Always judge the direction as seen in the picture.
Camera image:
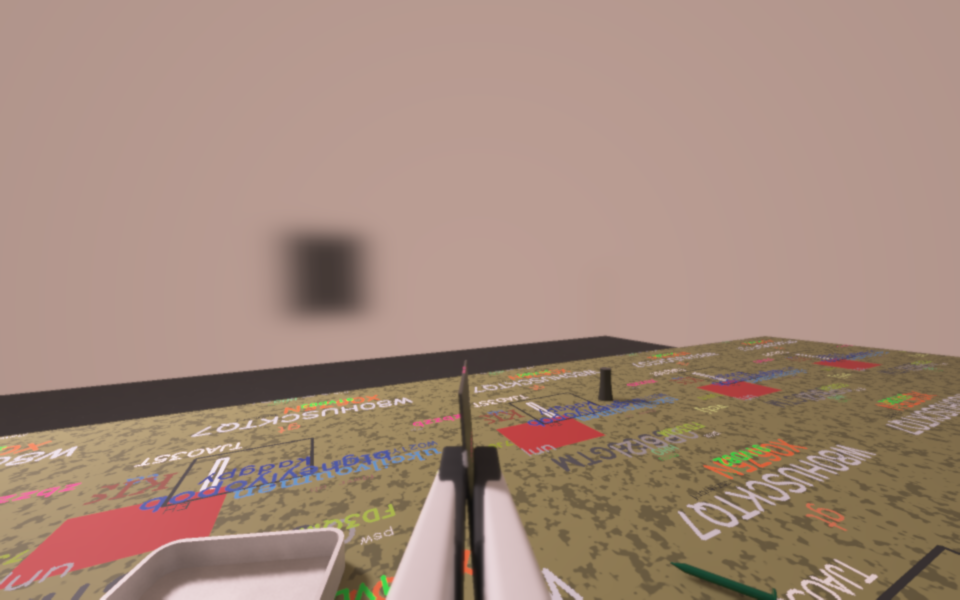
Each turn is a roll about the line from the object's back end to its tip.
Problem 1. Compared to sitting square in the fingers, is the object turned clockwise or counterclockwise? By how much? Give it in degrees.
counterclockwise, 5°

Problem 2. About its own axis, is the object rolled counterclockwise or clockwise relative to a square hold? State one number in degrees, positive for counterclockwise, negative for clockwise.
5
